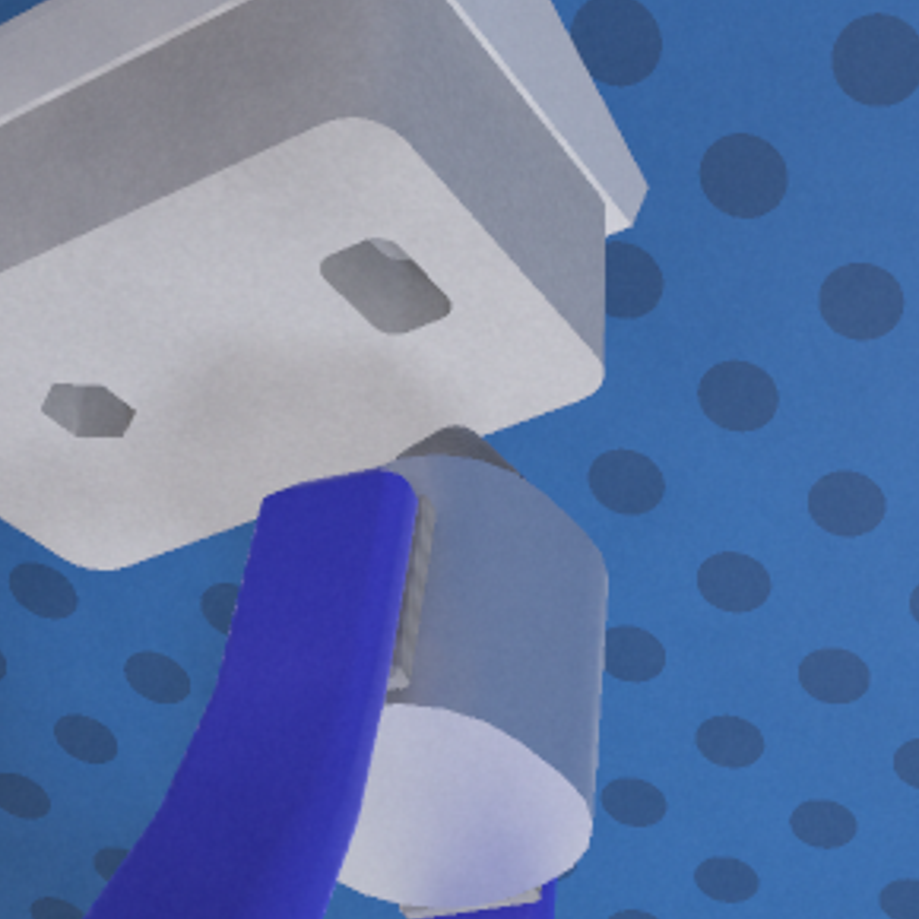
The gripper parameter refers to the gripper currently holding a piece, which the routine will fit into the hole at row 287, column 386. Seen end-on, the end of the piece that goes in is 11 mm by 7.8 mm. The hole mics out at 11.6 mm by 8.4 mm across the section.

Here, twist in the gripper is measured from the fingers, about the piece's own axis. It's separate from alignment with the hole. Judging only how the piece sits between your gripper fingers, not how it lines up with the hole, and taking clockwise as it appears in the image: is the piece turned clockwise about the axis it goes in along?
No

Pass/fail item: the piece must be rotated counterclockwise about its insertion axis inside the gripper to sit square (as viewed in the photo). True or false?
False

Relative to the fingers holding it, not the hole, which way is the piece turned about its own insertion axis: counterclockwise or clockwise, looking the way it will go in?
Counterclockwise

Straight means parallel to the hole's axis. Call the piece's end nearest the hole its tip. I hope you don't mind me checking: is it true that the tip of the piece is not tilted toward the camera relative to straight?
Yes

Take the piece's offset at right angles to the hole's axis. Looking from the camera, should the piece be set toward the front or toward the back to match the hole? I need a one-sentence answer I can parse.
It should be set toward the back.

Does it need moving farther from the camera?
Yes.

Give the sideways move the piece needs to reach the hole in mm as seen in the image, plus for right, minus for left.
-8 mm

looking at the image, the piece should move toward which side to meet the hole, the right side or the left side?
the left side

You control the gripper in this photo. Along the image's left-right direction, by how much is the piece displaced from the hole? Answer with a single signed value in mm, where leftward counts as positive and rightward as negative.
-8 mm

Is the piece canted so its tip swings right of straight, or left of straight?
Right

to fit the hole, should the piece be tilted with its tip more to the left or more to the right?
left

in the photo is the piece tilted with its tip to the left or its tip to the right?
right

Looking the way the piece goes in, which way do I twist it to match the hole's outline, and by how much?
Clockwise, 7.5°

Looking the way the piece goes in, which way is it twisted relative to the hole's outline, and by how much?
Counterclockwise, 7.5°
